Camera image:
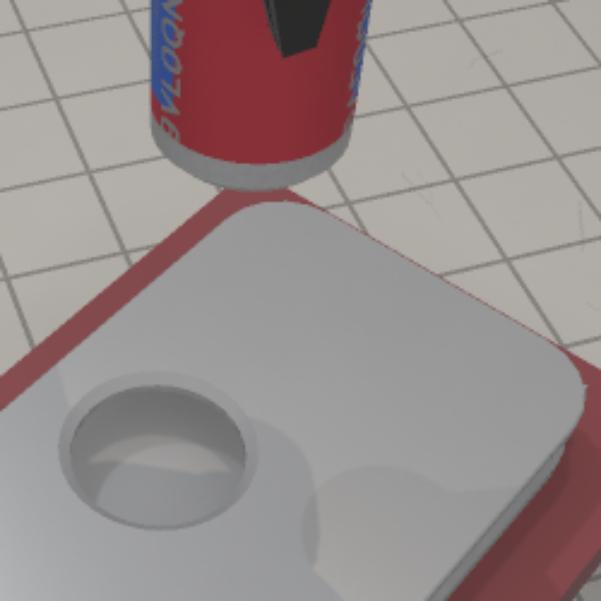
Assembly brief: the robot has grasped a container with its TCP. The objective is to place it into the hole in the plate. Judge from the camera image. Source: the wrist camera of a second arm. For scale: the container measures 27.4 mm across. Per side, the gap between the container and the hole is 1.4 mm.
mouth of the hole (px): [158, 447]
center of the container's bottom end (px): [249, 137]
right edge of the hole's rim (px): [246, 454]
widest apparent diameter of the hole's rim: 177 px
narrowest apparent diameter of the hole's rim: 140 px
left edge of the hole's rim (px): [70, 440]
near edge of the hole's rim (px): [151, 520]
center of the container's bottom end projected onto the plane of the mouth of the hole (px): [220, 400]
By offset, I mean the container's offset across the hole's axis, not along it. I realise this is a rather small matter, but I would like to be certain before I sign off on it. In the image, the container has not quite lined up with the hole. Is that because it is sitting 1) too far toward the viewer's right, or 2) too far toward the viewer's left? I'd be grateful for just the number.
1
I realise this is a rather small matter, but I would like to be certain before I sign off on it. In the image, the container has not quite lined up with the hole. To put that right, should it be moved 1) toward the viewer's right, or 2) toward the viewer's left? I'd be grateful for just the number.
2
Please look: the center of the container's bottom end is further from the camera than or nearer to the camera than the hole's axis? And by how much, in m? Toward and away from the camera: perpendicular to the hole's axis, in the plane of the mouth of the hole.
further, 0.0115 m
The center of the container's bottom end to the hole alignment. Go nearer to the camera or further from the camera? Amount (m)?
nearer, 0.0115 m
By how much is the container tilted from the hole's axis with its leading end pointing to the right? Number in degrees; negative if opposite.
+1.5
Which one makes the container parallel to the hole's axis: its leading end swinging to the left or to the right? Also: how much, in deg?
left, 1.5°
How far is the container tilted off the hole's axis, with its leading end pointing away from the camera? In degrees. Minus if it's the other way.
-4.0
